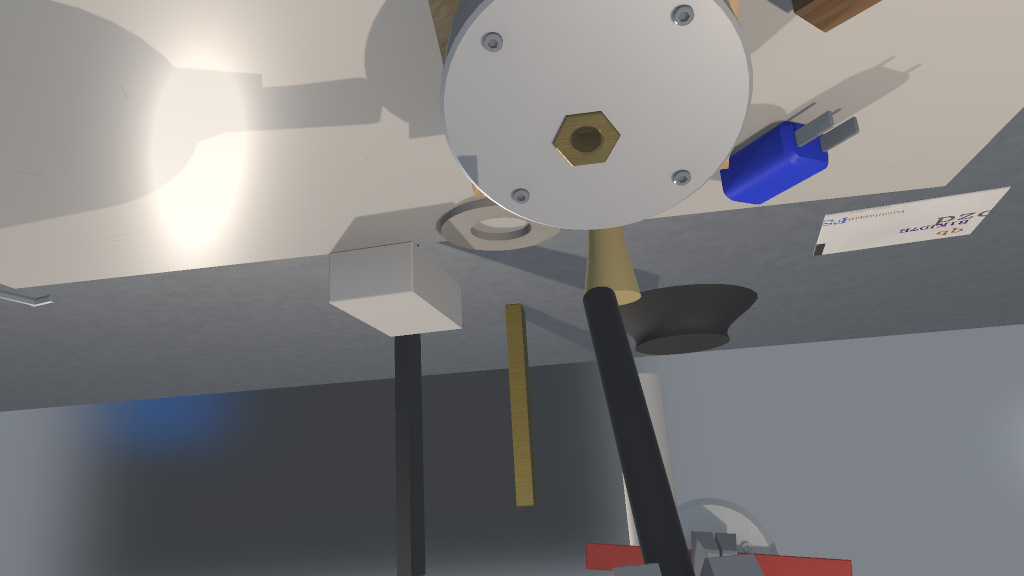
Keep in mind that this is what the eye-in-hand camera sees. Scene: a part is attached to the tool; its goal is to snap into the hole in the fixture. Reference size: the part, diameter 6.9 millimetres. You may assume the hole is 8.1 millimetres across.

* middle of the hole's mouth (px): (586, 140)
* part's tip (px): (599, 298)
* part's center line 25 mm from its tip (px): (623, 391)
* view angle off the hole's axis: 33 degrees
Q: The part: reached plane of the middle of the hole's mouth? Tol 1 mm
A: no
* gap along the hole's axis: 57.7 mm
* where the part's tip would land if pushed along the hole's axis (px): (584, 143)
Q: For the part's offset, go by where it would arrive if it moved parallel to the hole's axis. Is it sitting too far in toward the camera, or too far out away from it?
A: Too far out away from it
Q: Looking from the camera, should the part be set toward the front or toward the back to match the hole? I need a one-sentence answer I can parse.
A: It should be set toward the front.
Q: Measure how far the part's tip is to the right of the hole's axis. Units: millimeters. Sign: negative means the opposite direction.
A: -0.6
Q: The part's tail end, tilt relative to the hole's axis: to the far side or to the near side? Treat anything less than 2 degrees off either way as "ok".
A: ok
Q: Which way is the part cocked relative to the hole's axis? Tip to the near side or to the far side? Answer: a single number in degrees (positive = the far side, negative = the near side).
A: +1
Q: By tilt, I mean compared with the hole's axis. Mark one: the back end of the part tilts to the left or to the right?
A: right
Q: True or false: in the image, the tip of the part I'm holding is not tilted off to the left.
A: False
